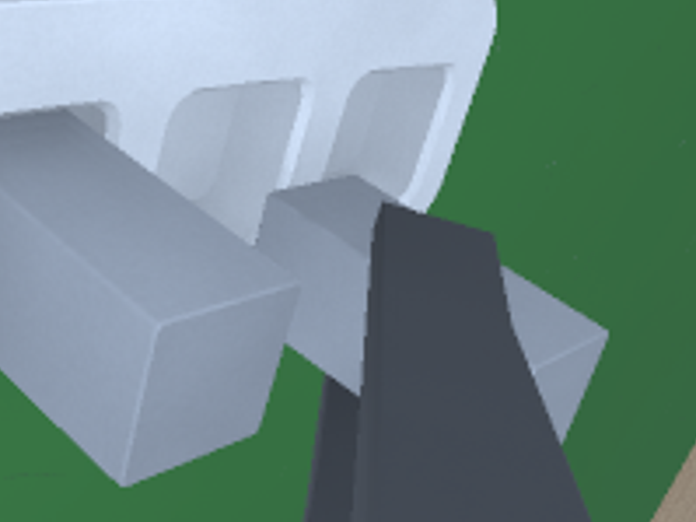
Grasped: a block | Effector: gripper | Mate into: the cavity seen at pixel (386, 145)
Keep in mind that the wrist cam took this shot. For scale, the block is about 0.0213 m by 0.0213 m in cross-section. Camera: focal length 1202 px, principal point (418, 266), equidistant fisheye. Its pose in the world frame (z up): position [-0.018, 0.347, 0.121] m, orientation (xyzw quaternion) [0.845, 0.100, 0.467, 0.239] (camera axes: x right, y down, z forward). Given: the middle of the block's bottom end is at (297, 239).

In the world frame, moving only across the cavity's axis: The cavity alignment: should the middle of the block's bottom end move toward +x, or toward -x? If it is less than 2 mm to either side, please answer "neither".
+x

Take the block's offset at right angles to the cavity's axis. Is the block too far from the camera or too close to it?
Too close to the camera, by 7.7 mm.

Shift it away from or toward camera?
Away

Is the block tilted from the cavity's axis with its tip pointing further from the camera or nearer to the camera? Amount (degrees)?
Further, 1°

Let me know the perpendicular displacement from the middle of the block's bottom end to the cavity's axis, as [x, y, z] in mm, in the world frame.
[14.2, 17.3, 0.0]

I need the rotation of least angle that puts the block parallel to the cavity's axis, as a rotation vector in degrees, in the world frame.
[1, 0, 0]

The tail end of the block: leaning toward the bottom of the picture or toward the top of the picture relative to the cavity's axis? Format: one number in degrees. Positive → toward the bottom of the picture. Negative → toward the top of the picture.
-1

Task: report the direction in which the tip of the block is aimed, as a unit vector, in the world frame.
[0.01, -0.02, -1.00]

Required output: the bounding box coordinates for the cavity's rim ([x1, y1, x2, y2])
[312, 68, 457, 226]

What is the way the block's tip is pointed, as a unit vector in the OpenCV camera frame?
[-0.75, -0.48, 0.46]

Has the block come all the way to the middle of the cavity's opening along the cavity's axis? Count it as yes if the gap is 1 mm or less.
Yes

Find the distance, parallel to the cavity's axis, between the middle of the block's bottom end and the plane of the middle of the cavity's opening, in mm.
0.4 mm

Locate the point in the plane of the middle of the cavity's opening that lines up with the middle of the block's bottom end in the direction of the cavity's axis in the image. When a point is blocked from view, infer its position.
(295, 238)

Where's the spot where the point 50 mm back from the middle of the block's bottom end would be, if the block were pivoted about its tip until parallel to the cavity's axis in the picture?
(540, 410)
